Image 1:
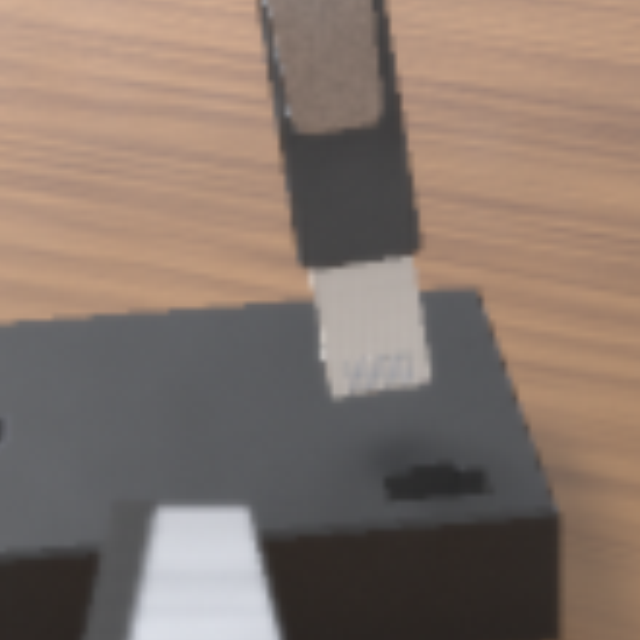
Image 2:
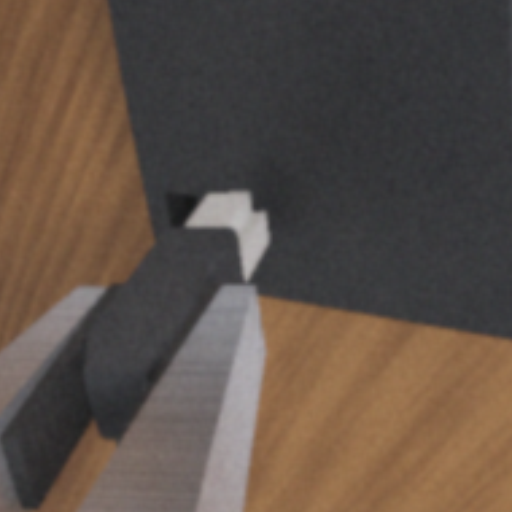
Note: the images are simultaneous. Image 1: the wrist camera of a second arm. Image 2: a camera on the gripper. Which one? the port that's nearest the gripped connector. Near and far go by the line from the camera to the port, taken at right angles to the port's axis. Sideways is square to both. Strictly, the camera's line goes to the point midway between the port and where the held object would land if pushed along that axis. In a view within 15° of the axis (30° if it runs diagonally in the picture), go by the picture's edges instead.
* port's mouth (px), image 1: x=437, y=484
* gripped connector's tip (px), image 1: x=380, y=388
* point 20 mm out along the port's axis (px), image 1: x=431, y=319
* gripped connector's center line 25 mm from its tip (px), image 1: x=347, y=173
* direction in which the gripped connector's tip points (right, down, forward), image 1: [0.15, 0.97, 0.19]
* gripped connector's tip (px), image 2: x=234, y=226
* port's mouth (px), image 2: x=186, y=224
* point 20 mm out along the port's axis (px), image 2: x=116, y=284
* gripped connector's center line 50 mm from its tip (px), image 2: x=125, y=400
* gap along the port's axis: 6 mm
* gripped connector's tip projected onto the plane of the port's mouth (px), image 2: x=253, y=209
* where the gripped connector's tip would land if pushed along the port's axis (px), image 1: x=382, y=435
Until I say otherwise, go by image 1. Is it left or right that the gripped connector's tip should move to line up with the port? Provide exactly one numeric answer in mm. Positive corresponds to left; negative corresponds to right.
-6
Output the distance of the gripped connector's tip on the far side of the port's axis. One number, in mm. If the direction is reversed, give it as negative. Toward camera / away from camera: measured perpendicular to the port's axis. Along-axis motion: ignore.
14
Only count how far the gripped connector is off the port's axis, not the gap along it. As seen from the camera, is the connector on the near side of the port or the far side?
far
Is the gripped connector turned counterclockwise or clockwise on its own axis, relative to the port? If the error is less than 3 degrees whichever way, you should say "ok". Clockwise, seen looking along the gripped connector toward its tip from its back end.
ok
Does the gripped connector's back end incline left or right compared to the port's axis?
left
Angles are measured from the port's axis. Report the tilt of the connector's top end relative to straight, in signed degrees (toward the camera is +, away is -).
-17.2°
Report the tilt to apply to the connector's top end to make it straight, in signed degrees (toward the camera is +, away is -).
+17.2°
